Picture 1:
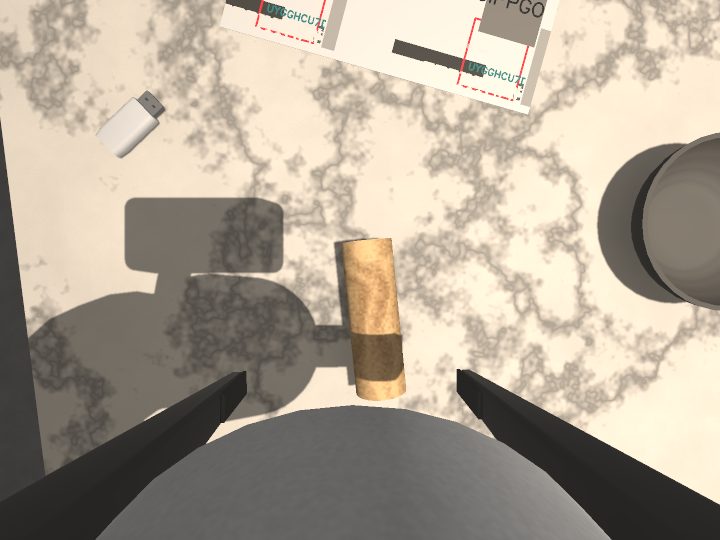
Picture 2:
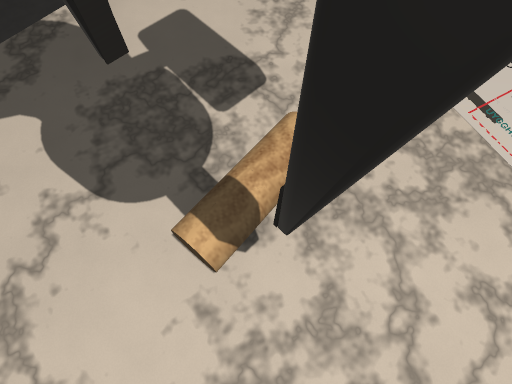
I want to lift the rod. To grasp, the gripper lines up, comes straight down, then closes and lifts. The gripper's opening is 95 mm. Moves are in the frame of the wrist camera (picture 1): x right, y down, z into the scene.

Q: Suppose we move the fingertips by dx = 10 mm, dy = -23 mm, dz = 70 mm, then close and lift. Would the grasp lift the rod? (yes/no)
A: yes
